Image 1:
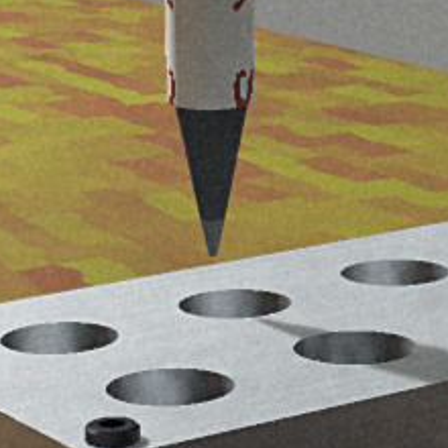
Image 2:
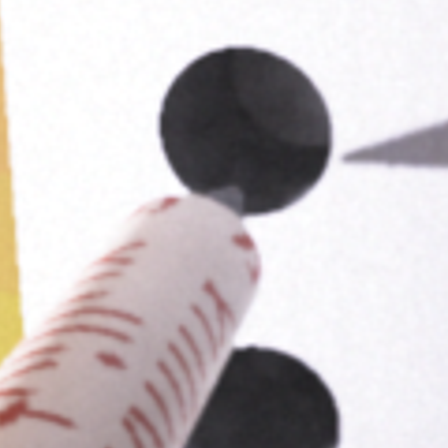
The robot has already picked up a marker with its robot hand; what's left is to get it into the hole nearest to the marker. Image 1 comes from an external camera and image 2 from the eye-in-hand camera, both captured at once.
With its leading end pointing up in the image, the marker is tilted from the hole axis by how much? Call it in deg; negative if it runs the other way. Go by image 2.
+1
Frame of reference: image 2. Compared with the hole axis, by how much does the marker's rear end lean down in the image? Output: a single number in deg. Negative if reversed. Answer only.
+1
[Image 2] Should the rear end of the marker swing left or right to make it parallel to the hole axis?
Left
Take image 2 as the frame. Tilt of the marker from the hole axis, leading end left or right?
Left
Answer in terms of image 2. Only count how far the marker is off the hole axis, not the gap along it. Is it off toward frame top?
No
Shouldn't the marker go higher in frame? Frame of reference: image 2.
Yes
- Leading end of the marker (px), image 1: (212, 255)
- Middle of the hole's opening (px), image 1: (234, 303)
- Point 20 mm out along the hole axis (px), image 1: (231, 169)
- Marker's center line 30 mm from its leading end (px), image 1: (210, 49)
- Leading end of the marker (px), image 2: (233, 193)
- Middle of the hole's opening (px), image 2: (245, 132)
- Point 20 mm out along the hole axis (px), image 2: (192, 182)
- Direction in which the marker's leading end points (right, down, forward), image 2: [-0.06, -0.30, 0.95]
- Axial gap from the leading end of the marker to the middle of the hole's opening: 8.0 mm
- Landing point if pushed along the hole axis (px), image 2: (252, 172)
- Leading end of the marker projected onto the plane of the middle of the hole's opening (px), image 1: (214, 308)
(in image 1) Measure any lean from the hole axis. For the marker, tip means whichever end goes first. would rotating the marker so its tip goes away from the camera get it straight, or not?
no
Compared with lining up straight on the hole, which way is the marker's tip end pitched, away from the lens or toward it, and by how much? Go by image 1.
Away from the lens, 3°
